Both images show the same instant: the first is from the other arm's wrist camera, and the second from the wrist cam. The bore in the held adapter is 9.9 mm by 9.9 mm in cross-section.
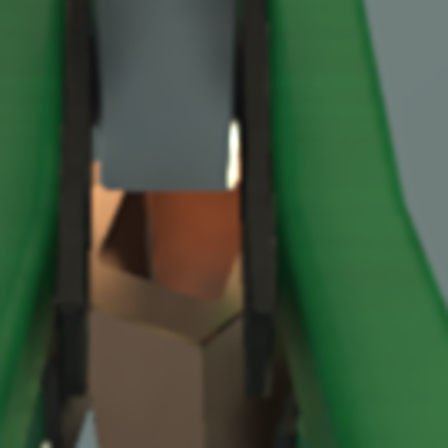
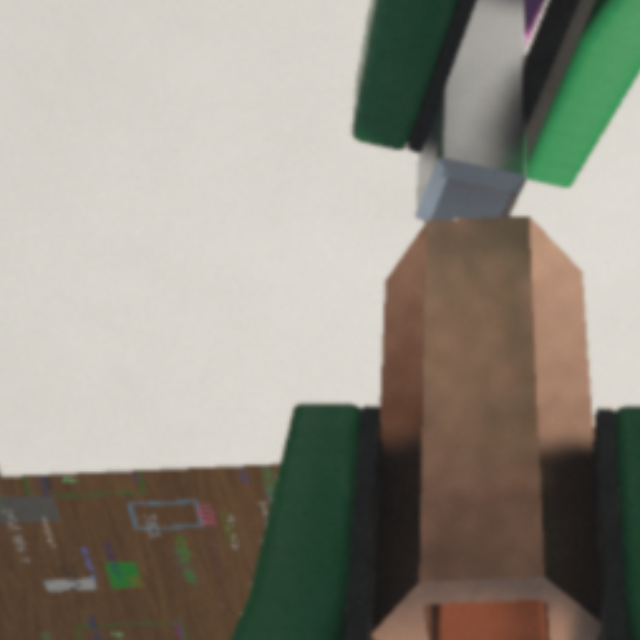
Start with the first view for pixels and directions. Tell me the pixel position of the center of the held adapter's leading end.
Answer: (179, 225)
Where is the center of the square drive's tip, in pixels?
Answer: (166, 138)
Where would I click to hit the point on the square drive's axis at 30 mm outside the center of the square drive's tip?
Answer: (166, 310)
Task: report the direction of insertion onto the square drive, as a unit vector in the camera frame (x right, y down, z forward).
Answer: [0.00, -0.62, -0.78]
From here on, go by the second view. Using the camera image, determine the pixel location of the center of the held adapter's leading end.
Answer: (483, 273)
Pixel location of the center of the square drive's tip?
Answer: (470, 207)
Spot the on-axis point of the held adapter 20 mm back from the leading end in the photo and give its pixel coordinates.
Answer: (485, 443)
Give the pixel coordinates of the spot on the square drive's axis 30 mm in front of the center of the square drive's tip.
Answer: (465, 446)
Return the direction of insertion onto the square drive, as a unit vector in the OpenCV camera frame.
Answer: [0.02, -0.72, 0.69]
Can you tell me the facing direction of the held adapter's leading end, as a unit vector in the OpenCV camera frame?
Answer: [0.00, -0.74, 0.68]
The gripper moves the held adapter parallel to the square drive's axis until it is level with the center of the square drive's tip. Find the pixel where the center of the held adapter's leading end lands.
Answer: (484, 197)
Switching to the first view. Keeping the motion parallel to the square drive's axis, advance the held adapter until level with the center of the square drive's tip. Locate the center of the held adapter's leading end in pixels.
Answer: (179, 160)
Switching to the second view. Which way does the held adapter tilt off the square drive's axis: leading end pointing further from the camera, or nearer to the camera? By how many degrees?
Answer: 1° nearer
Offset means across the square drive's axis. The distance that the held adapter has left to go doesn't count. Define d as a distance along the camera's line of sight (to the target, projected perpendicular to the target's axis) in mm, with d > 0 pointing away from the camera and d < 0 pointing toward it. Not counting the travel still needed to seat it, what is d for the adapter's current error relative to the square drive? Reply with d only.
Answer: -1
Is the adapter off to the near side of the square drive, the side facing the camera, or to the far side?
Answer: near
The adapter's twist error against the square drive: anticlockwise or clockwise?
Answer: The twist error is anticlockwise.
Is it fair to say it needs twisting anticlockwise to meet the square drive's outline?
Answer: No
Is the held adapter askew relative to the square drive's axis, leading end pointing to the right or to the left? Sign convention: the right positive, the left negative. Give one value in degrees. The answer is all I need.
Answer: -1
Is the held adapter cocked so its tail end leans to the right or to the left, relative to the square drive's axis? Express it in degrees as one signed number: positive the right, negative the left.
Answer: 1
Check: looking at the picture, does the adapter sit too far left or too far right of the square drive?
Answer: Too far right
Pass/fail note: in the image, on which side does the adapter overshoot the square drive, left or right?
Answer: Right
